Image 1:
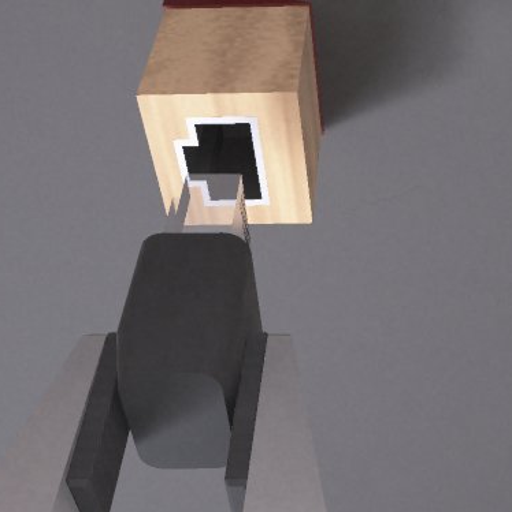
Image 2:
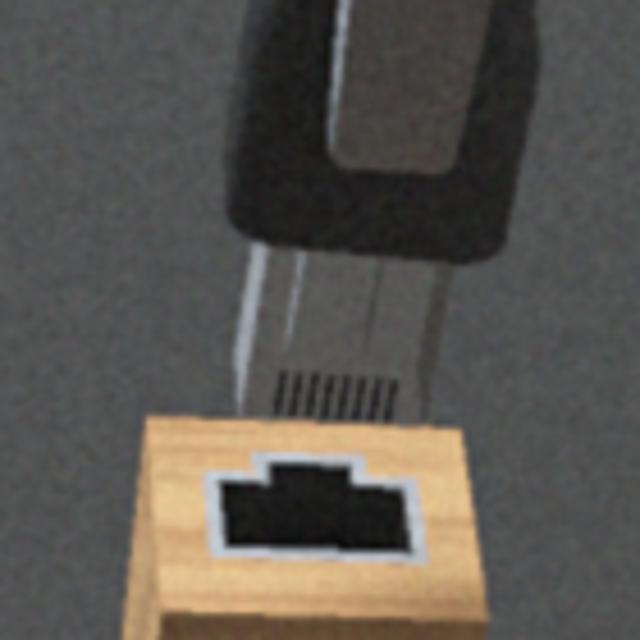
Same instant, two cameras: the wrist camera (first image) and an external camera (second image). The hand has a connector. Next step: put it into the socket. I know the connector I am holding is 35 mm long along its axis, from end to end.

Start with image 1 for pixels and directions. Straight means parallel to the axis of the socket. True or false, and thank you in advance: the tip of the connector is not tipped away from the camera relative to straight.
False

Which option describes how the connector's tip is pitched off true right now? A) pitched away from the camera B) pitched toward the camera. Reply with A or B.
A

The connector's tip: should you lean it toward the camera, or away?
toward
